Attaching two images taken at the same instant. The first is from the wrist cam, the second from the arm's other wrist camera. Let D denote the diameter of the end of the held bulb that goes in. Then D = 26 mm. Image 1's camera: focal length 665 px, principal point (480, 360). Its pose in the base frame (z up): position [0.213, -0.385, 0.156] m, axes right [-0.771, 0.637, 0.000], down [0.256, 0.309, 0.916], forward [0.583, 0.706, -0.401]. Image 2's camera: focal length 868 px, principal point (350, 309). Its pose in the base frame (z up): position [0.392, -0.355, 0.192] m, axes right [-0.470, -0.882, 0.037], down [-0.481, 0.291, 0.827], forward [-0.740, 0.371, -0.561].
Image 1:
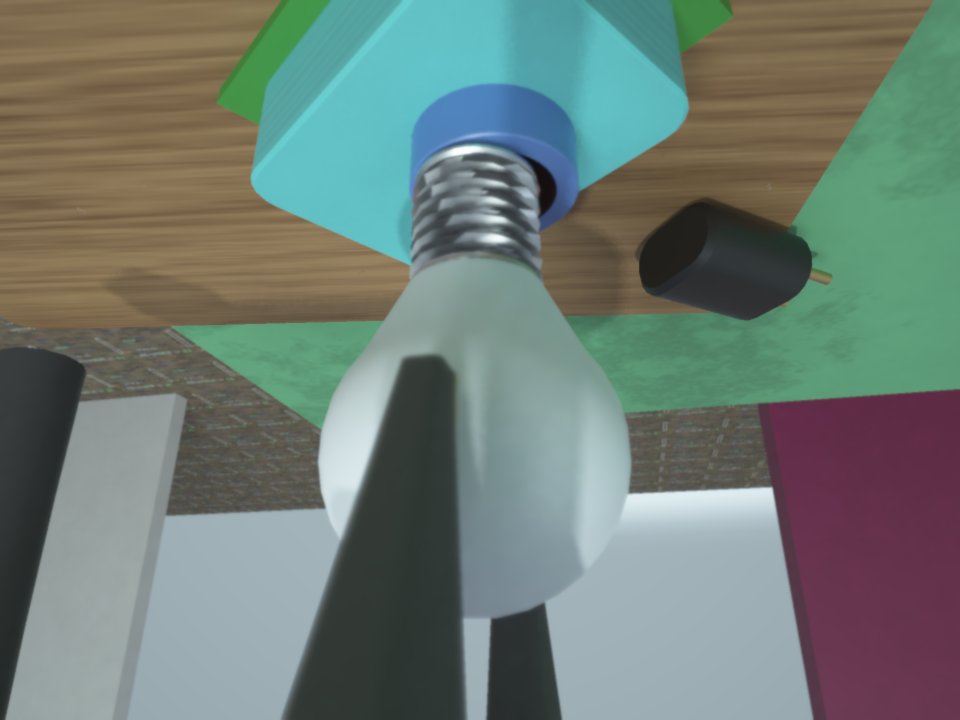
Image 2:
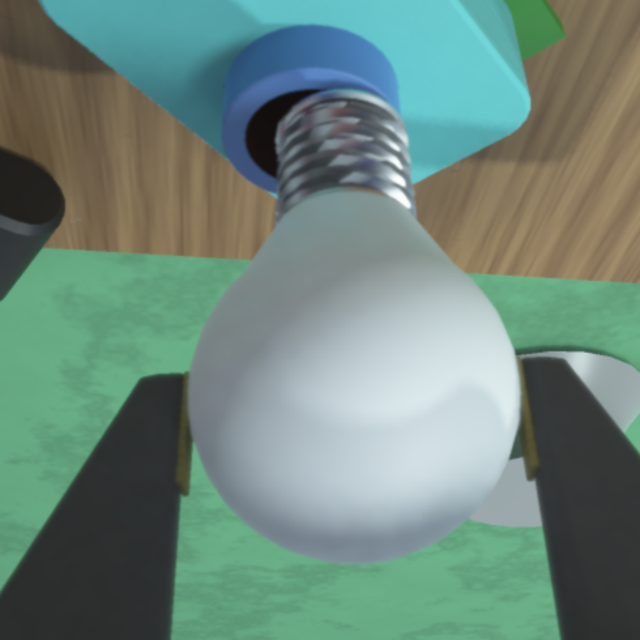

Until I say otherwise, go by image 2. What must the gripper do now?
Shift the held bulb 5.9 mm to the left and 2.6 mm further from the camera. Then slide it straight in.
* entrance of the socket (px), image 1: (493, 194)
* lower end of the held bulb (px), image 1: (476, 184)
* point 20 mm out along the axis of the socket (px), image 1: (494, 275)
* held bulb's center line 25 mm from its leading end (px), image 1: (475, 290)
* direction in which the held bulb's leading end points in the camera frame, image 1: [0.00, -0.92, 0.40]
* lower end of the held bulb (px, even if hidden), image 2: (342, 136)
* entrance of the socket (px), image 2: (312, 140)
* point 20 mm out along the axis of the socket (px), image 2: (313, 218)
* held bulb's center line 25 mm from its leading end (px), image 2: (346, 235)
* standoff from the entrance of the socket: 1.5 mm
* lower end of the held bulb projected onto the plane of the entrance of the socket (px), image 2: (342, 130)
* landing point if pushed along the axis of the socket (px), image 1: (476, 178)
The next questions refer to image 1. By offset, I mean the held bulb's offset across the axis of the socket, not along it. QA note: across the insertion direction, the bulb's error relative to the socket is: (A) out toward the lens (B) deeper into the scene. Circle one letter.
A
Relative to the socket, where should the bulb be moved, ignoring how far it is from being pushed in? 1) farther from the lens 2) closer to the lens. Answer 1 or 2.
1
